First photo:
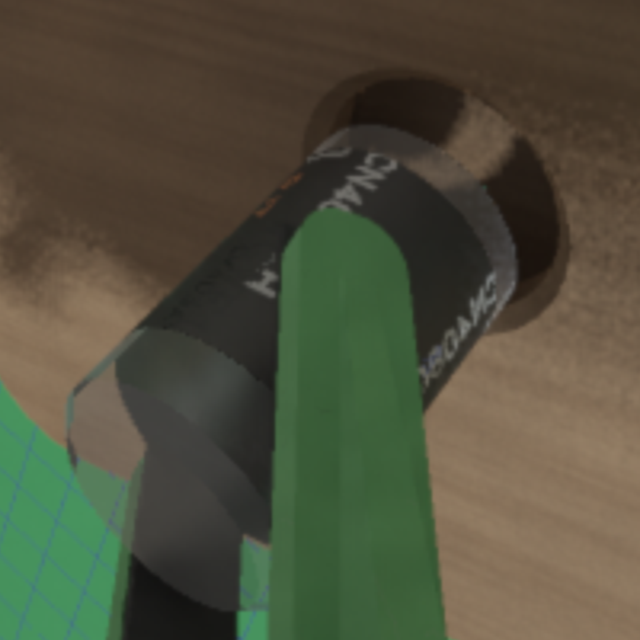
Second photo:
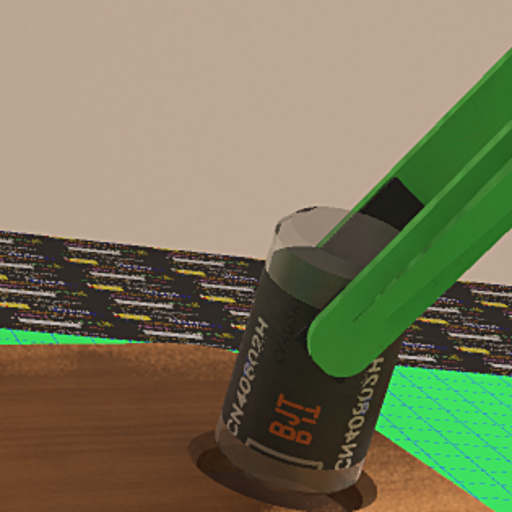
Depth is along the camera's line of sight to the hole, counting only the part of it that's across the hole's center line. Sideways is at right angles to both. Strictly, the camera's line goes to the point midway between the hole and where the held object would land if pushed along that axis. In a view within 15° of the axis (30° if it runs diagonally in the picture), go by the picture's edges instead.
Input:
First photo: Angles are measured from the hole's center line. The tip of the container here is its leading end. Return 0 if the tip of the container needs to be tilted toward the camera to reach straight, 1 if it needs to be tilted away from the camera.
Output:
1
